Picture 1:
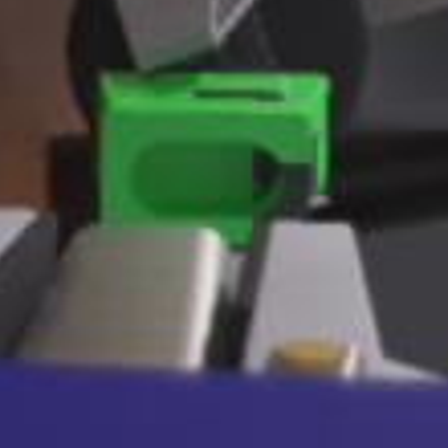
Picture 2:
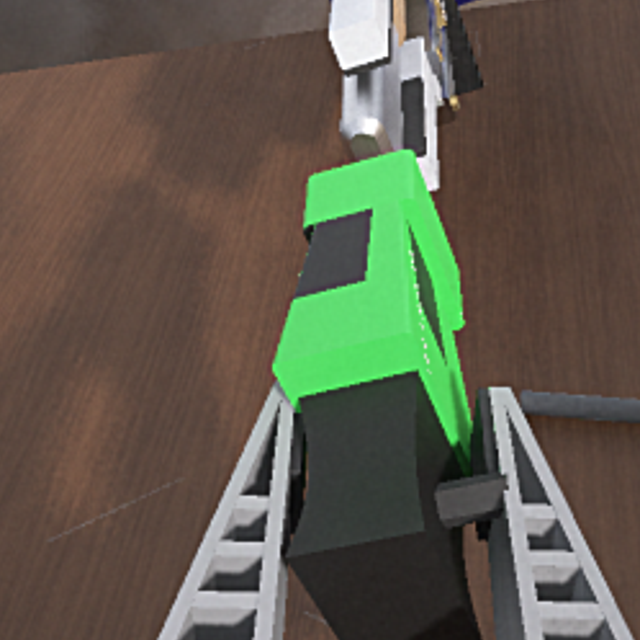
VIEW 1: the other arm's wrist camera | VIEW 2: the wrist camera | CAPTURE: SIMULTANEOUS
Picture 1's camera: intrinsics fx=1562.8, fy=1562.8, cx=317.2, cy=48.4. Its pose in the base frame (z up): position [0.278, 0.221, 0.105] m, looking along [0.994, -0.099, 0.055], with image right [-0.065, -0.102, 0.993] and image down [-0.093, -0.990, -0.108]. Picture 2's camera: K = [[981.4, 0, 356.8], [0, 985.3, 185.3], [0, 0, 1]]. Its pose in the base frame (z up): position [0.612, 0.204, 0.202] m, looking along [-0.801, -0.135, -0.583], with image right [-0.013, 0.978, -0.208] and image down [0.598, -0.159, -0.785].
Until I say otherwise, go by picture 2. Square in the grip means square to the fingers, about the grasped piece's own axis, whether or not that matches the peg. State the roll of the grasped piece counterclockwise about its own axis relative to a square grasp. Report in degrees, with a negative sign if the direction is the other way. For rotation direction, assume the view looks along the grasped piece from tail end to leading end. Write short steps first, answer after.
Across its leading end, its midline runs from [335, 240] to [437, 213]
Square in the fingers, that would run from [332, 224] to [439, 228]
So it's rolled about 21° counterclockwise
So: 21
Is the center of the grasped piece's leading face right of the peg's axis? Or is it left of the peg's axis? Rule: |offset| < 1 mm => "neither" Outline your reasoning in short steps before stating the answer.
Leading end at [385, 226], peg at [372, 163]
Gap along the axis ≈ 28.4 mm
Pushed straight on, it lands at [384, 134]
Its miss has a component of 12.0 px right
Scale that way ≈ 5.19 px/mm
Offset = 12.0 / 5.19 = 2.3 mm
So: right
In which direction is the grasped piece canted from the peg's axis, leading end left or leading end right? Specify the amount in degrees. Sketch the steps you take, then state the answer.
Leading end at [385, 226]
50 mm back along its center line: [388, 473]
If it were straight, that would be at [388, 473]
The difference has a component of 0.0 px right
At about 7.93 px/mm, that's 0.0 / 7.93 = 0.0 mm
Its tail end leans asin(0.0 / 50) = 0° that way
So: 0 deg
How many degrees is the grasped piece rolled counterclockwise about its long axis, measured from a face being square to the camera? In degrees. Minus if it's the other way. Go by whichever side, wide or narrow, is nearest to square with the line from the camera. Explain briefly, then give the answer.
Across its leading end, its midline runs from [335, 240] to [437, 213]
Square to the camera, that would run from [332, 227] to [439, 226]
So it's rolled about 18° counterclockwise
So: 18
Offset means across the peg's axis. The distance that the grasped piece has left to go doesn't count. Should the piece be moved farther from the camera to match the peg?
Yes
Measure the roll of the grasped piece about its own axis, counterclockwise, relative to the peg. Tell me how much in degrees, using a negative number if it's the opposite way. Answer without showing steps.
-1
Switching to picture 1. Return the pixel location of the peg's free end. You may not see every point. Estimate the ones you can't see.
[149, 260]
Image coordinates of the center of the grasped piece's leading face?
[205, 179]
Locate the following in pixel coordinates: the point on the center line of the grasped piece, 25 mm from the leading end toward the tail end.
[209, 149]
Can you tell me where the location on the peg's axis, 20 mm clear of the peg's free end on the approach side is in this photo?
[158, 224]
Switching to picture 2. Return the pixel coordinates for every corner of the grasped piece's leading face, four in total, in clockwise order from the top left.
[305, 176], [411, 146], [460, 273], [362, 298]
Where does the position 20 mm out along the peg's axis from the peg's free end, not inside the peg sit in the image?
[372, 227]
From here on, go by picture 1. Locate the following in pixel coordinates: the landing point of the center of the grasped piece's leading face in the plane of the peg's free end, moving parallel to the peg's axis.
[200, 223]
